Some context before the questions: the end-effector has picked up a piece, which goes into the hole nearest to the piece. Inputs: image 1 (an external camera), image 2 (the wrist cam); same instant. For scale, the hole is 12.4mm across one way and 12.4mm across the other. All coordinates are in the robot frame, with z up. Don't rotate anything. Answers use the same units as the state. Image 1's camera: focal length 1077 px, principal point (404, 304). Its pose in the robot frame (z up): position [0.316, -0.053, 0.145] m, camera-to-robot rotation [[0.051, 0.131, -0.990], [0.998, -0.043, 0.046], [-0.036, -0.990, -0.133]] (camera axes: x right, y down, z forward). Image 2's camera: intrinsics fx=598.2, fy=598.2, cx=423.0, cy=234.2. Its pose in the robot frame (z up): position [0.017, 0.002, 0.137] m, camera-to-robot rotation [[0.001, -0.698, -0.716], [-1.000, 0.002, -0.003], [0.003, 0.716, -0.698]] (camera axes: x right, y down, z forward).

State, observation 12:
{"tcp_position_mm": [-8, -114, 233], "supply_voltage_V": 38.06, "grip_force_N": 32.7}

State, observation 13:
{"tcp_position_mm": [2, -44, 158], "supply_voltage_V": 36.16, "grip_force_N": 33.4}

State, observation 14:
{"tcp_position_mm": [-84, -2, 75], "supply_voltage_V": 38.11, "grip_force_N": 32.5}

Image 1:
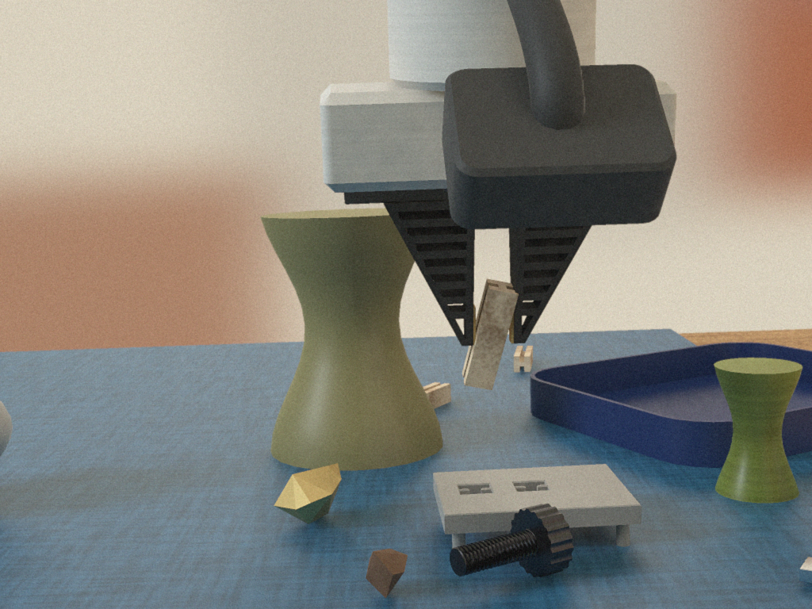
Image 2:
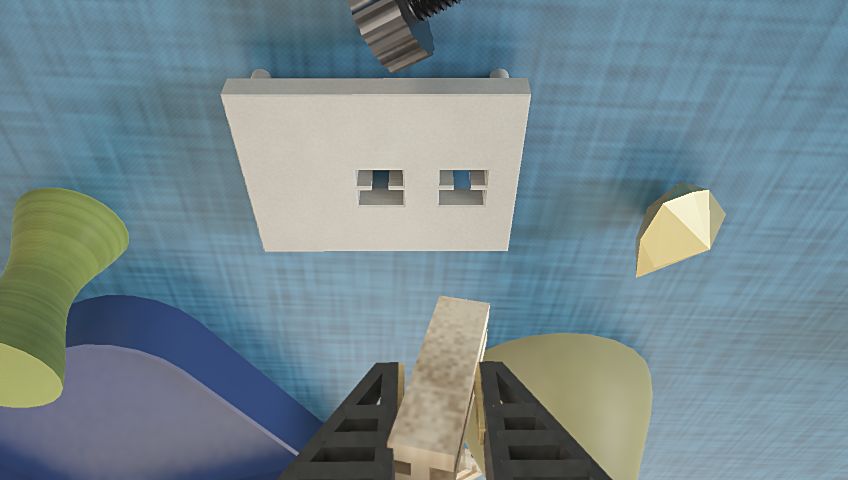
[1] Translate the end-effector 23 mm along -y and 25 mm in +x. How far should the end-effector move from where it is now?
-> [25, -23, 0]
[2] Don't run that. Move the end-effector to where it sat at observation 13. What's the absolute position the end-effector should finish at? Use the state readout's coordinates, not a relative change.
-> [2, -44, 158]
